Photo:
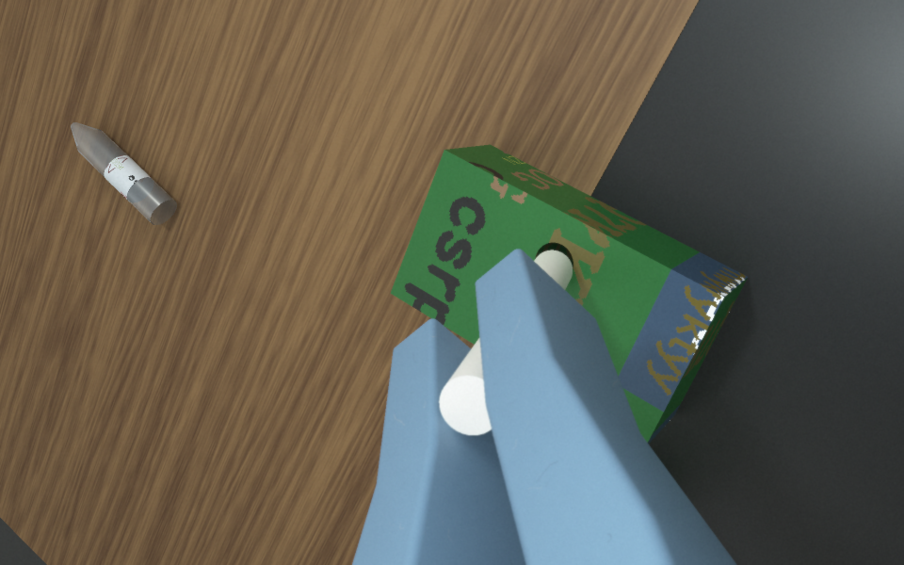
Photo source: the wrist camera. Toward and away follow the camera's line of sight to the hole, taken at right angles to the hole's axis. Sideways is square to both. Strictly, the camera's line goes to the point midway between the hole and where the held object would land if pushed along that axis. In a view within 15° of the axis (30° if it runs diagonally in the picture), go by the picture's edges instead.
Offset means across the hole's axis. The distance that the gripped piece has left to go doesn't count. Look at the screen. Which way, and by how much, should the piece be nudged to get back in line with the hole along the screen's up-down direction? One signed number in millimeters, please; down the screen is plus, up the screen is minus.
-1.2 mm
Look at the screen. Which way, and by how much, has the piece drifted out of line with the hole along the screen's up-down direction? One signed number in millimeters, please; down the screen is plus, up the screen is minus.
+1.2 mm
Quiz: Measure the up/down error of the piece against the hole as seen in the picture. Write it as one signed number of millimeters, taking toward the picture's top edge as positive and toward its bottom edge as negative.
-1.2 mm
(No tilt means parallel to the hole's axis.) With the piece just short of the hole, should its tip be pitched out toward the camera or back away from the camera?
Out toward the camera
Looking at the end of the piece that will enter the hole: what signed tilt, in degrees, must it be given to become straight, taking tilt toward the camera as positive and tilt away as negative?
11°
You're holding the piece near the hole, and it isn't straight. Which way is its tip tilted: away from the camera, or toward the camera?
away
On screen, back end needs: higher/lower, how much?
Higher, 9°
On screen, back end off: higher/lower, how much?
Lower, 9°
